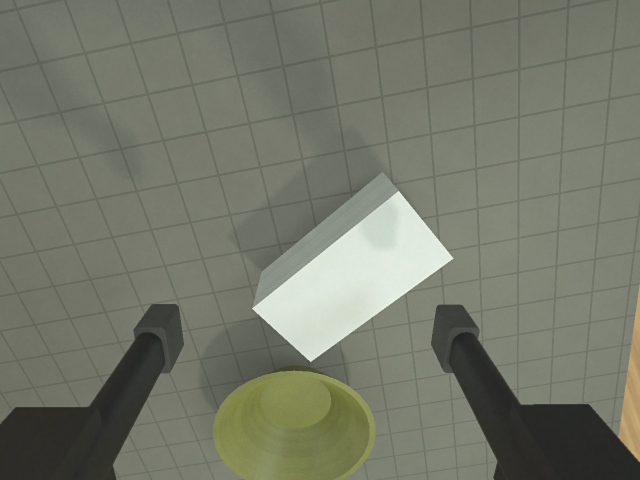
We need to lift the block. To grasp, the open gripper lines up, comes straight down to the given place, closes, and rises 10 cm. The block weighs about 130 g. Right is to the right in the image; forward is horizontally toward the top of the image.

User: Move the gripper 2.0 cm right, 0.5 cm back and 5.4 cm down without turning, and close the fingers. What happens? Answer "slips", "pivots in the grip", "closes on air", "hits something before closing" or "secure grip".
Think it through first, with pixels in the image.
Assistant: Open fingertips: (256, 270) and (439, 271)
Their height above the table: 2.5 cm
Way in: clear.
The fingers overlap it by 1.4 cm from their tips.
Width at the pads: 7.9 cm
Once gripped, the pads press on it about 15° from head-on.
Weight: about 130 g
Center of mass: (347, 265), 0.1 cm horizontally from the middle of where it's gripped
The pads can hold that.
Answer: secure grip

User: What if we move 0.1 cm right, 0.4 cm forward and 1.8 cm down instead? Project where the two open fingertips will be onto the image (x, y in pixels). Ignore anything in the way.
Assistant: (196, 292) and (423, 292)

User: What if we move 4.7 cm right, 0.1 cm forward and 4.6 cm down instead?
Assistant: (311, 267) and (502, 268)
